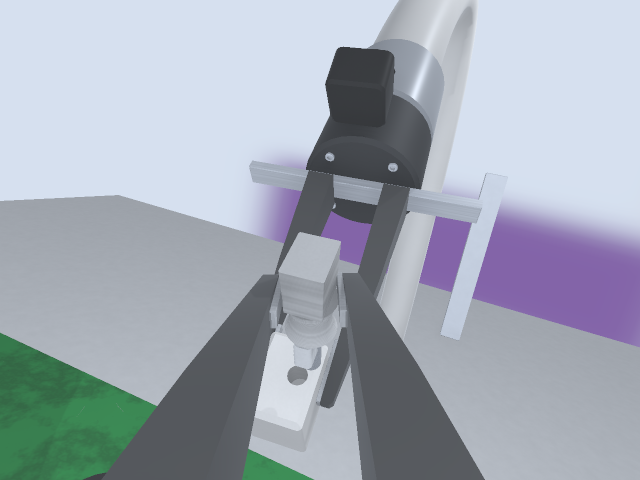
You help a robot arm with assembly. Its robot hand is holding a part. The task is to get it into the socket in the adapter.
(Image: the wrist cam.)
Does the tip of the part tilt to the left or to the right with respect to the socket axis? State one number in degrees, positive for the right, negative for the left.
-4

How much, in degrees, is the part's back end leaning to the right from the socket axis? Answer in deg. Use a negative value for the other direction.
4

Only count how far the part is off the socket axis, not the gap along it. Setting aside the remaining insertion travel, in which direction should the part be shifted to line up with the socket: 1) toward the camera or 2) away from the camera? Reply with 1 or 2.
1

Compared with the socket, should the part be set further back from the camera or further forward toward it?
Further forward
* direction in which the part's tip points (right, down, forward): [-0.01, 0.74, 0.68]
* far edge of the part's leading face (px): [309, 353]

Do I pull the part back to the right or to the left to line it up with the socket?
left
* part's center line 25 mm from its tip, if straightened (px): [307, 326]
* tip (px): [311, 361]
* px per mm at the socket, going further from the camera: 2.6
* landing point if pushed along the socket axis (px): [312, 370]
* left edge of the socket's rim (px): [287, 377]
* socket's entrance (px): [297, 375]
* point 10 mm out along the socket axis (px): [295, 363]

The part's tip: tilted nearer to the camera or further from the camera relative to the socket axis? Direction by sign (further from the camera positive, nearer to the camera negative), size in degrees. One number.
-5

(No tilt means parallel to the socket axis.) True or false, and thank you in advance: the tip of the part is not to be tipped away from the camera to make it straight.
False
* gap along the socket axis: 7.5 mm
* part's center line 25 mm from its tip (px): [311, 319]
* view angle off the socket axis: 24°
